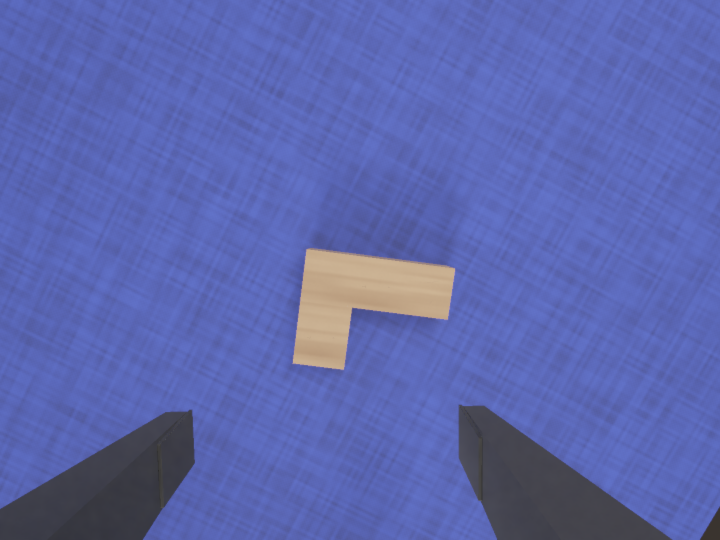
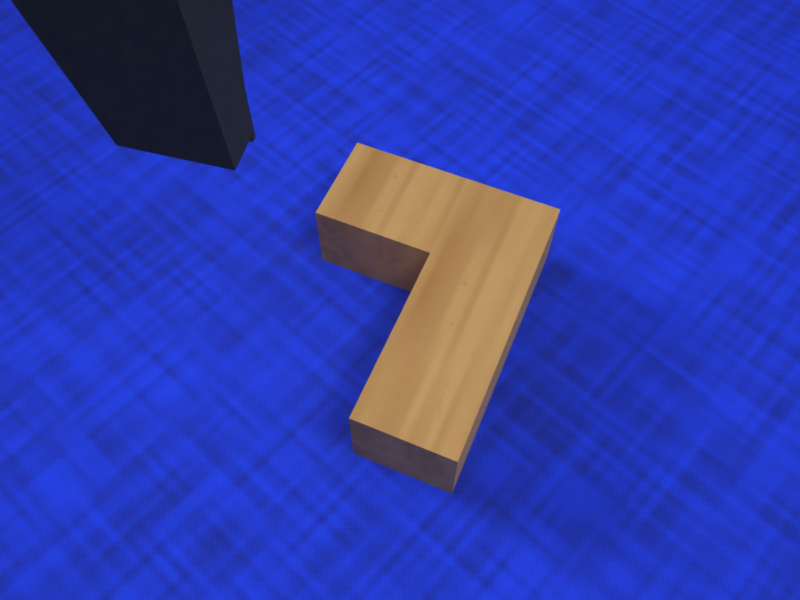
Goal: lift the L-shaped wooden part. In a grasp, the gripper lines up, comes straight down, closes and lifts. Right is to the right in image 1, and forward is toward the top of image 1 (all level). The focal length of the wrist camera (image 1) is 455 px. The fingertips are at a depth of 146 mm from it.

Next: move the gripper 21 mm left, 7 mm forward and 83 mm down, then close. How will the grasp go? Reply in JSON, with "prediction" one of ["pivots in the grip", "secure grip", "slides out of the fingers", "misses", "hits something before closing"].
{"prediction": "secure grip"}

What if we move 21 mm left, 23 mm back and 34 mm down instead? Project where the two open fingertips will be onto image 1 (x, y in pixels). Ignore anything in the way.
[172, 455] and [385, 451]

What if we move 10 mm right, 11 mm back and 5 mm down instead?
[229, 462] and [483, 457]

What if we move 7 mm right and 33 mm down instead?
[240, 400] and [456, 395]

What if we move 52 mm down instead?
[235, 383] and [430, 379]
